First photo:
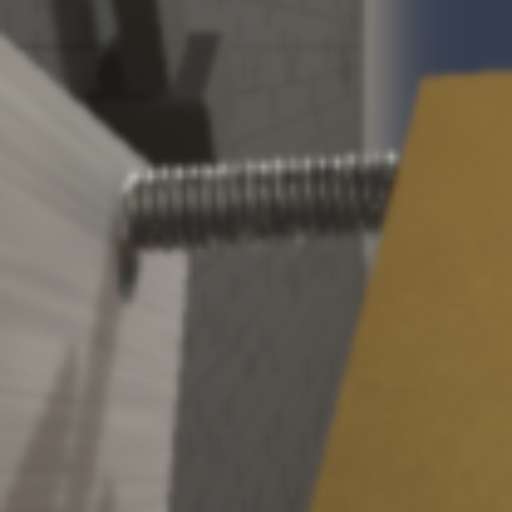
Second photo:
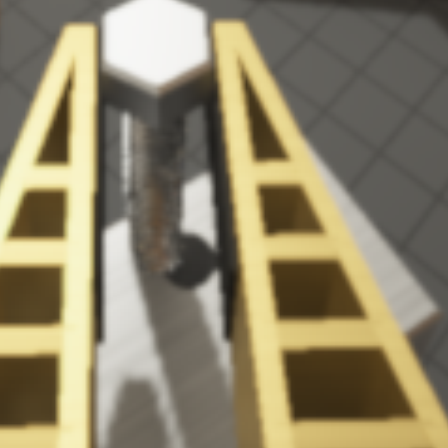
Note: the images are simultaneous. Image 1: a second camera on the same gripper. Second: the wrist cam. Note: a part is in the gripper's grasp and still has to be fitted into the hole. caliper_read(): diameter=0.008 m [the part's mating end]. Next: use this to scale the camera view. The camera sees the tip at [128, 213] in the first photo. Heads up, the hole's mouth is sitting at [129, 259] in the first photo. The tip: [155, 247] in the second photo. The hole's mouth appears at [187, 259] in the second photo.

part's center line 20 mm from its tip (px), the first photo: [341, 197]
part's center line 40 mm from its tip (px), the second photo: [155, 78]
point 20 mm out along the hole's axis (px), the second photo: [196, 187]
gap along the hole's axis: 0.0003 m
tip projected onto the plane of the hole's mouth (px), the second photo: [155, 248]
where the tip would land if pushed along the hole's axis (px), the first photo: [125, 213]
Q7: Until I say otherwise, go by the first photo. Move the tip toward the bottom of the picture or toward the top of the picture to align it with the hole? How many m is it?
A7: down, 0.0041 m
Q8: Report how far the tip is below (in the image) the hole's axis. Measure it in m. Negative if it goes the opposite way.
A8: -0.0041
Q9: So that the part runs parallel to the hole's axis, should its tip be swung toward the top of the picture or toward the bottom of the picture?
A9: up
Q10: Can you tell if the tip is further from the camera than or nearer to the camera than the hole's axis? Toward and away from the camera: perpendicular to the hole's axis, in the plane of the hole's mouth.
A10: nearer
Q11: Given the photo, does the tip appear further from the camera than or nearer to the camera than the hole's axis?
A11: nearer
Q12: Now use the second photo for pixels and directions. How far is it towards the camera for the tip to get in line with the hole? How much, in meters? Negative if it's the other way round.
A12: +0.0009
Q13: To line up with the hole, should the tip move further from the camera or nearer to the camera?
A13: nearer
